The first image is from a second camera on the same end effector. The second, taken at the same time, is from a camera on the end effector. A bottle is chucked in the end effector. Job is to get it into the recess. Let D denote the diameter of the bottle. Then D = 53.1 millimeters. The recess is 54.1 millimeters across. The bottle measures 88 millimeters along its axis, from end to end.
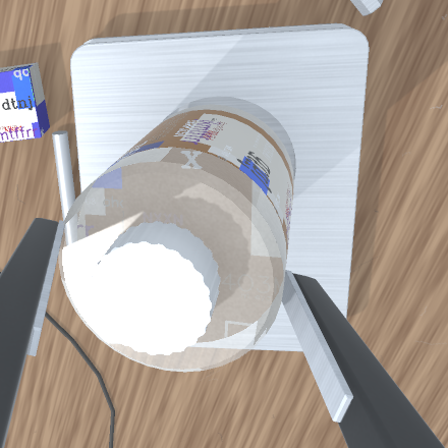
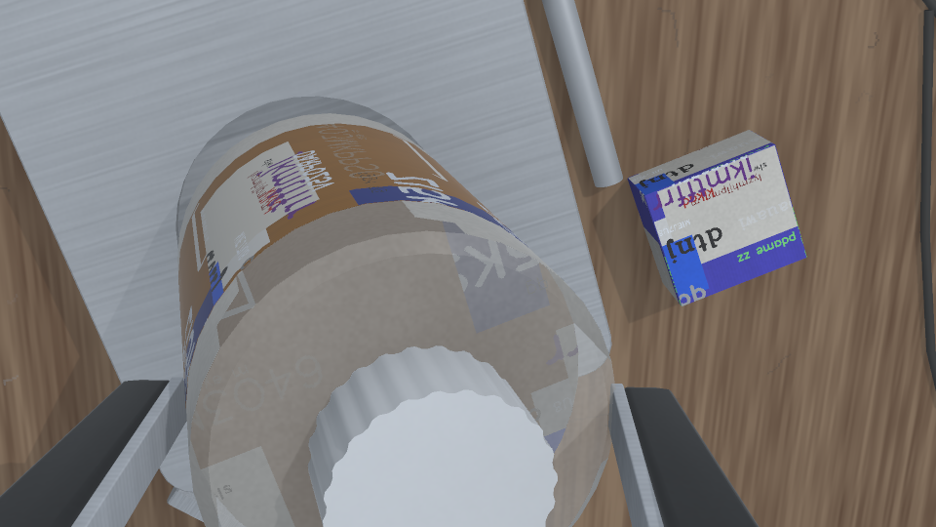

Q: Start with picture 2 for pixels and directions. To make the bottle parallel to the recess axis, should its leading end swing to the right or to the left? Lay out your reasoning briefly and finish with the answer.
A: Leading end at [325, 252]
50 mm back along its center line: [376, 360]
If it were straight, that would be at [313, 363]
The difference has a component of 62.7 px to the right
At about 7.08 px/mm, that's 62.7 / 7.08 = 8.9 mm
Its rear end leans asin(8.9 / 50) = 10° that way, so its leading end points to the left
Final answer: Right

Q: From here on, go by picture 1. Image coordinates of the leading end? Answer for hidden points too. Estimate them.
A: [212, 180]

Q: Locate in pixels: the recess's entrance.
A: [217, 169]

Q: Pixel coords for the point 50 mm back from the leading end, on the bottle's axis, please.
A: [183, 233]

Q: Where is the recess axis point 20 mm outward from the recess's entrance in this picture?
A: [219, 189]

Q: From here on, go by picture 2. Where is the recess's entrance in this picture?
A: [315, 232]

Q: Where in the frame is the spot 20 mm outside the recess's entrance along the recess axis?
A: [311, 265]

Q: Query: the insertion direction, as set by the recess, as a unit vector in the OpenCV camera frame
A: [-0.10, -0.32, 0.94]

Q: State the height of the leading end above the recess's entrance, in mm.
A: 12.6 mm

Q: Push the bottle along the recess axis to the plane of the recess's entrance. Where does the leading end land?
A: [327, 232]

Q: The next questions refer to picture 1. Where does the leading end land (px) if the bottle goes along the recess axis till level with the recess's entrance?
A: [211, 168]
